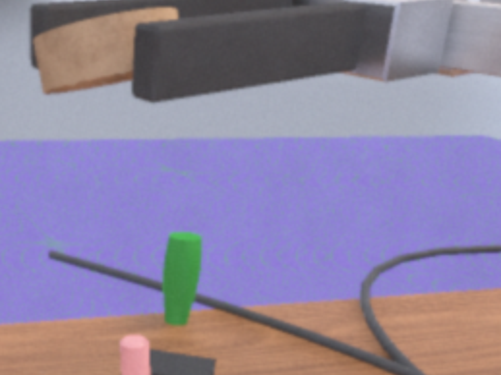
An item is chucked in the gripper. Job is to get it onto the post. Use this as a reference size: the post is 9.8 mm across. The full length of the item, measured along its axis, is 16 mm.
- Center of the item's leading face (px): (113, 80)
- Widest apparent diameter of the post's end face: 22 px
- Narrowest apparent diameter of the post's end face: 9 px
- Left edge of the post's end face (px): (122, 339)
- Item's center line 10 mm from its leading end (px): (107, 46)
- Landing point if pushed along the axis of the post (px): (125, 342)
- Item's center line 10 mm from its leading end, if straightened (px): (111, 45)
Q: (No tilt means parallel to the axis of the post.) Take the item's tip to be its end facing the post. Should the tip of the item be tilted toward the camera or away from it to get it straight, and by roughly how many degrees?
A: Away from the camera, 8°
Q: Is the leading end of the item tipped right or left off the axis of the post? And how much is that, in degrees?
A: 7° right
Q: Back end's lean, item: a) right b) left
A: b
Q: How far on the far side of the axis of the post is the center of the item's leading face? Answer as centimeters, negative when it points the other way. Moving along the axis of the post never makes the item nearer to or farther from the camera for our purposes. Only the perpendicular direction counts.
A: -0.26
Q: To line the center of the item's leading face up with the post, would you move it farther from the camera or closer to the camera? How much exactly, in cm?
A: 0.26 cm farther
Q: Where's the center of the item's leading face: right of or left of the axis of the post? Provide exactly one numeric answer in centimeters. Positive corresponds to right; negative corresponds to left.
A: -0.29
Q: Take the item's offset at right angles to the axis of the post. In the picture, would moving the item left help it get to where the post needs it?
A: No
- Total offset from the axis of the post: 0.39 cm
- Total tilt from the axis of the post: 11°
